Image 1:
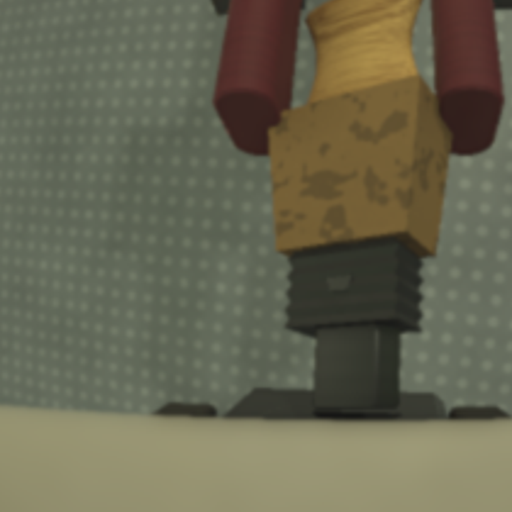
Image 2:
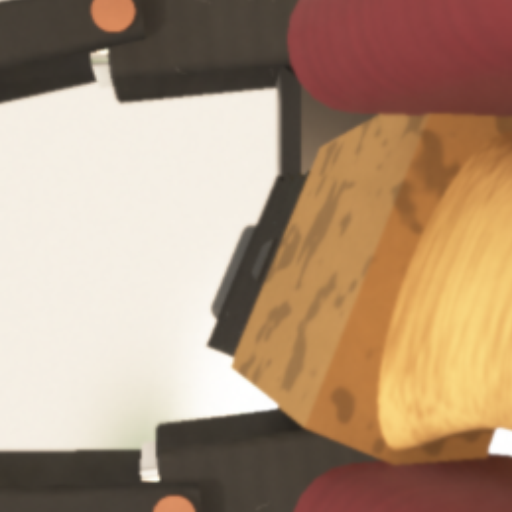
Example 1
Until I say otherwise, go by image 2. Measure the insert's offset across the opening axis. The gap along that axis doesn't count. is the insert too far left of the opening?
yes

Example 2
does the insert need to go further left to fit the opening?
no

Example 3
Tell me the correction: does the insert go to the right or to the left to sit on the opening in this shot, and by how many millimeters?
To the right, 11.6 millimeters

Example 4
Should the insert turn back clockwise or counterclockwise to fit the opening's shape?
counterclockwise

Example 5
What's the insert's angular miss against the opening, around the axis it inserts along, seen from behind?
24 degrees clockwise

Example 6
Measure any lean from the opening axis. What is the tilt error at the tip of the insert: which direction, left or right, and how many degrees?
Left, 19°

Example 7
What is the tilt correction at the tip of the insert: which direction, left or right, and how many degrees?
Right, 19°

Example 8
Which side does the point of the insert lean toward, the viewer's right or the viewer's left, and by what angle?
The viewer's left, 19°
